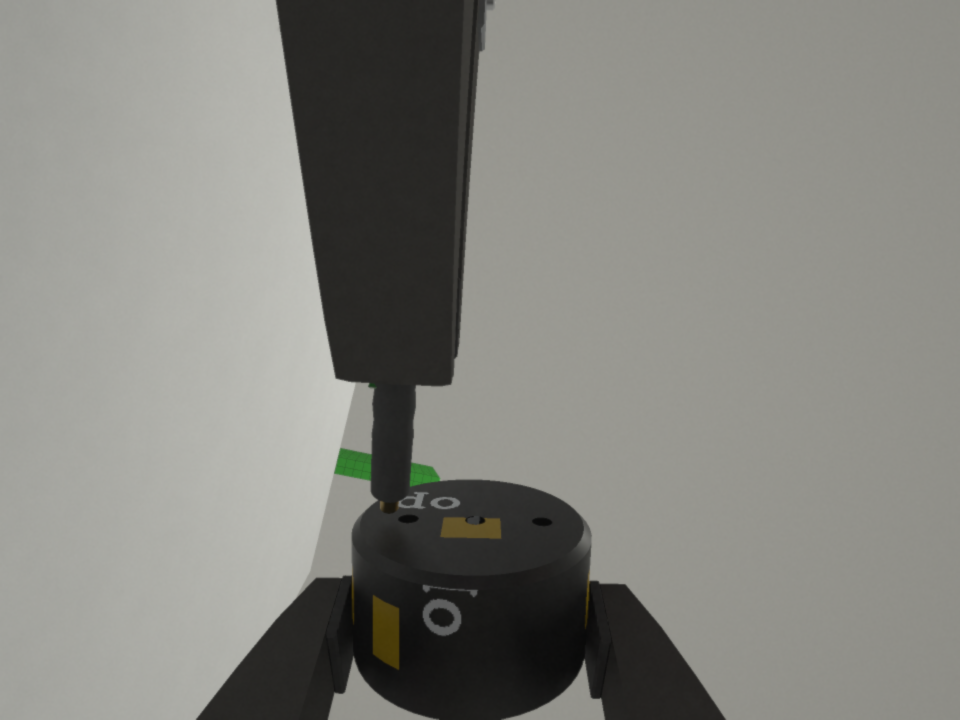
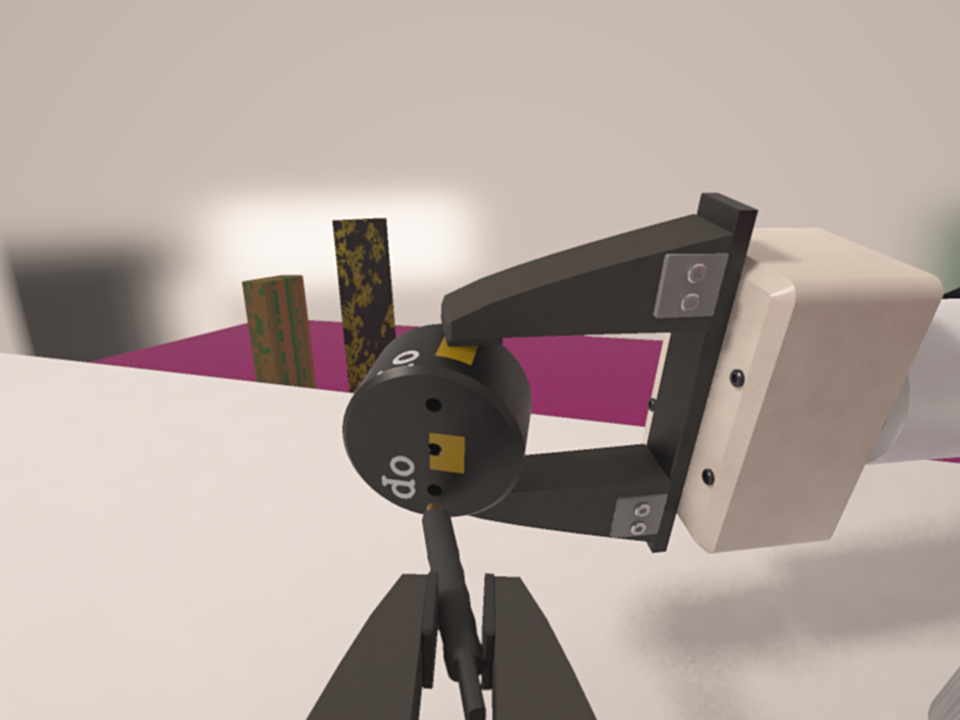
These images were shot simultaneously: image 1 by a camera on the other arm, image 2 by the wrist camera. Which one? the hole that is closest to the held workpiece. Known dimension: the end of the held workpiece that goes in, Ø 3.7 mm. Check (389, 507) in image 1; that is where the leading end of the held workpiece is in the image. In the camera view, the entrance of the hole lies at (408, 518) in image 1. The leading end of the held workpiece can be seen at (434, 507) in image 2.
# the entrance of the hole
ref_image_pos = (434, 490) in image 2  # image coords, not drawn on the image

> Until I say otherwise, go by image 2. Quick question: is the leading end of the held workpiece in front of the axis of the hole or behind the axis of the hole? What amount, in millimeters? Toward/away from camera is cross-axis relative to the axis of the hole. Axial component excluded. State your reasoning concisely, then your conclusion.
Image 2: leading end at (434, 507), hole at (434, 490)
Image 1: leading end at (389, 507), hole at (408, 518)
Let g be the gap along the axis, d the offset away from image 2's camera, and s the offset to the right in image 2
s ≈ 1.4 mm
In image 2 it looks 4.4 mm out along the axis: 0.69 g + 0.73 d = 4.4
In image 1 it looks -3.9 mm across the axis (right is positive): -0.93 d - 0.37 s = -3.9
Solving: g = 2.5 mm, d = 3.6 mm
Answer: 3.6 mm behind
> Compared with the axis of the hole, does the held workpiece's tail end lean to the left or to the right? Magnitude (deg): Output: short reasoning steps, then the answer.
Leading end at (434, 507)
50 mm back along its center line: (466, 670)
If it were straight, that would be at (375, 687)
The difference has a component of 80.6 px to the right
At about 5.21 px/mm, that's 80.6 / 5.21 = 15.5 mm
Its tail end leans asin(15.5 / 50) = 18° that way, so its leading end points to the left
Answer: 18 deg right
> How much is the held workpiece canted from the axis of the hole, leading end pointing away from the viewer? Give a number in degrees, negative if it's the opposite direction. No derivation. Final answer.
+11
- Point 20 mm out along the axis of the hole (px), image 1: (408, 423)
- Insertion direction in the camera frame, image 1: [-0.02, 0.99, 0.16]
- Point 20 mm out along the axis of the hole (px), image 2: (415, 545)
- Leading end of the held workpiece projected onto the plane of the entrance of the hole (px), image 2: (436, 501)
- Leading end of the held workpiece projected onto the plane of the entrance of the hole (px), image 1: (389, 519)
